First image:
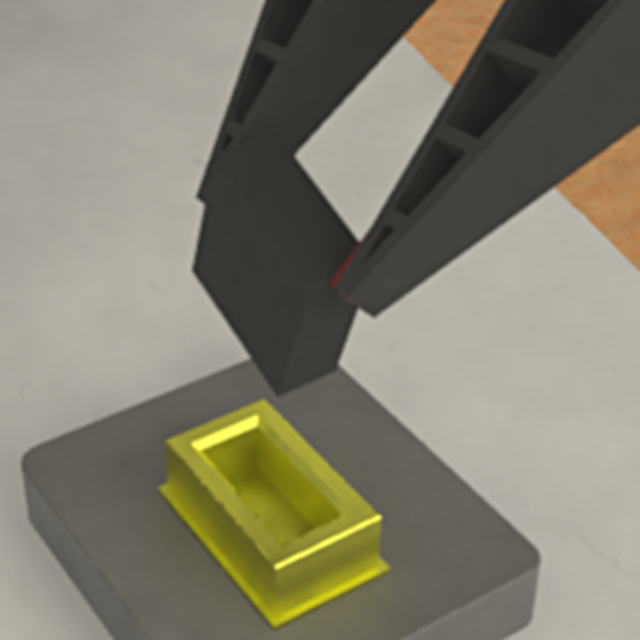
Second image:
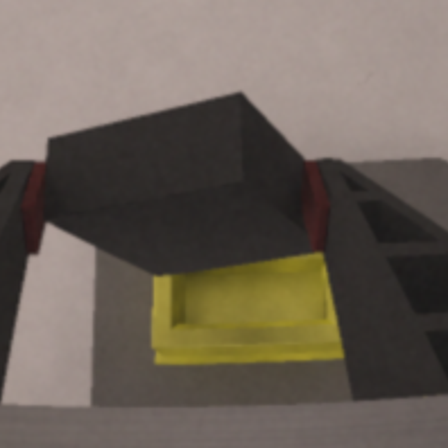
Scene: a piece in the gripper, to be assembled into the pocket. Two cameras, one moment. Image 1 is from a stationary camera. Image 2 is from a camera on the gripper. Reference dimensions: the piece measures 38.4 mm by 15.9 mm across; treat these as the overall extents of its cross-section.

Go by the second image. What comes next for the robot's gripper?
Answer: Swing the piece's back end 20.2 degrees right, pivoting on its leading end. Shift the piece 2 mm down in the image. Then push it straight in.
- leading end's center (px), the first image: x=262, y=320
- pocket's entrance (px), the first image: x=269, y=477
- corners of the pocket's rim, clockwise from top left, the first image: x=199, y=445, x=256, y=420, x=343, y=510, x=284, y=538
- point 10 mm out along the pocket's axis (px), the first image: x=269, y=447
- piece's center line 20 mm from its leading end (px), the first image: x=276, y=269
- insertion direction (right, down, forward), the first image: [0.00, 0.81, 0.58]
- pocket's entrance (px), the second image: x=251, y=289
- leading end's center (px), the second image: x=238, y=229
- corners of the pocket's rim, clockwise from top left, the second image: x=177, y=261, x=324, y=255, x=327, y=317, x=177, y=323
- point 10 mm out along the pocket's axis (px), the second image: x=249, y=281
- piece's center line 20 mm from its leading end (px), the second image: x=195, y=199
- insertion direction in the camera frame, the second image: [0.12, 0.43, 0.90]
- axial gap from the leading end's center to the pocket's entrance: 50 mm
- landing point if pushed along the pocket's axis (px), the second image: x=250, y=284
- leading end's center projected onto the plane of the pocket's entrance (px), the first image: x=265, y=480
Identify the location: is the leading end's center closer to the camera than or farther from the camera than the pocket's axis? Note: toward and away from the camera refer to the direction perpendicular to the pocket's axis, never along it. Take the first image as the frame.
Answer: closer
